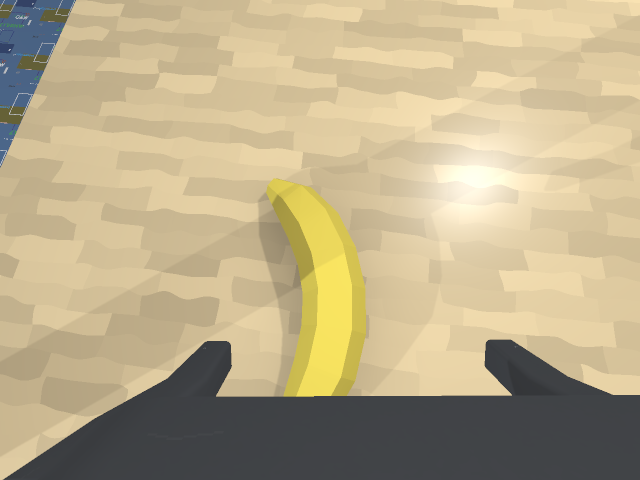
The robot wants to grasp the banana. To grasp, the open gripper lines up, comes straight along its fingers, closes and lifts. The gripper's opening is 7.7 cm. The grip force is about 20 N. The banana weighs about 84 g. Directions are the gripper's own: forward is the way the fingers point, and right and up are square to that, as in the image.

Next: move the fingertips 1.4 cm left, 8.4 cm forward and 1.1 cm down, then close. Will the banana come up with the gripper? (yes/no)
yes

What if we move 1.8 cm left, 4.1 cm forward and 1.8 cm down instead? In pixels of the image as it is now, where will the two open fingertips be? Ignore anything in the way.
(215, 353) and (395, 352)

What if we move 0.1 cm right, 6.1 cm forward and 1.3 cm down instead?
(267, 325) and (427, 324)
